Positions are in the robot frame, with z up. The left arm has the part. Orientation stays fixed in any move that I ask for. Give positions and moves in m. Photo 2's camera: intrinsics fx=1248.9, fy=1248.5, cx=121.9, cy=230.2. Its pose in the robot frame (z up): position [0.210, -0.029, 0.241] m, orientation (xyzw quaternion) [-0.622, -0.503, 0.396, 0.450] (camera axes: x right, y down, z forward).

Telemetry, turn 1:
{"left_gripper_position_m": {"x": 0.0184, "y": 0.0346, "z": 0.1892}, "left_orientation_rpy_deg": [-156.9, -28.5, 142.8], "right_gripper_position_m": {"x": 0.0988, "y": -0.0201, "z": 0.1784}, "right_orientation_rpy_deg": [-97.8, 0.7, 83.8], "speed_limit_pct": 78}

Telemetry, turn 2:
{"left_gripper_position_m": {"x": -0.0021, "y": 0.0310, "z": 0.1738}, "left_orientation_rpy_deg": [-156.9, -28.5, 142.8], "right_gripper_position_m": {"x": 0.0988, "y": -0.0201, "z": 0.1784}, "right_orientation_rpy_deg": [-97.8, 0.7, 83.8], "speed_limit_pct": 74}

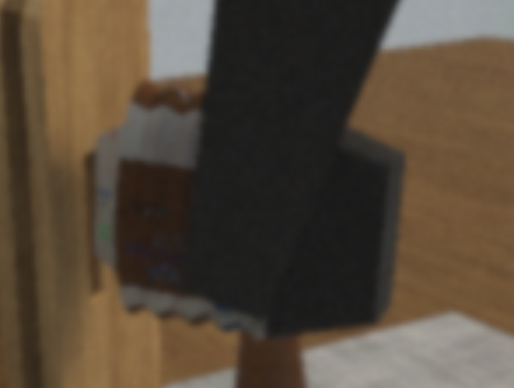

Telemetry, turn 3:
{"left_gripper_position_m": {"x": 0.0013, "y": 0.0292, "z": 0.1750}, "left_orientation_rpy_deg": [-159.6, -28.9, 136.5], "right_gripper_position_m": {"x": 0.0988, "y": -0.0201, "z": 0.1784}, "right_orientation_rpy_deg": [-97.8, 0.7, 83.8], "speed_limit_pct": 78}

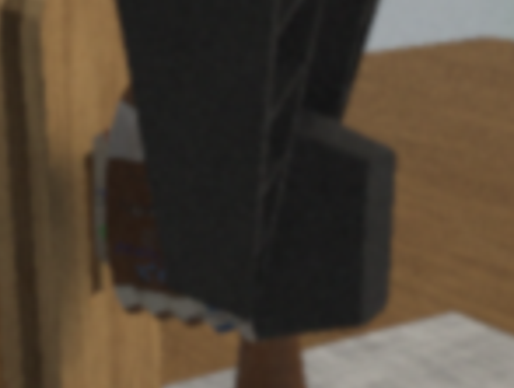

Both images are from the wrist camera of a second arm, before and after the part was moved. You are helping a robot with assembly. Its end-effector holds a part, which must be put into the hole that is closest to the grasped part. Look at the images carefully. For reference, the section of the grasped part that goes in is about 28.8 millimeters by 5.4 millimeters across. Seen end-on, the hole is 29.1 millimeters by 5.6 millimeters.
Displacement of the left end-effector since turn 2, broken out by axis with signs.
{"x": 0.0034, "y": -0.0018, "z": 0.0012}
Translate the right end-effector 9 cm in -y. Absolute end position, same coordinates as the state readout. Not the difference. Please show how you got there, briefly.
Now at {"x": 0.0988, "y": -0.0201, "z": 0.1784}
Move by {"x": 0.0000, "y": -0.0900, "z": 0.0000}
x: 0.0988 + 0.0000 = 0.0988
y: -0.0201 - 0.0900 = -0.1101
z: 0.1784 + 0.0000 = 0.1784
Answer: {"x": 0.0988, "y": -0.1101, "z": 0.1784}
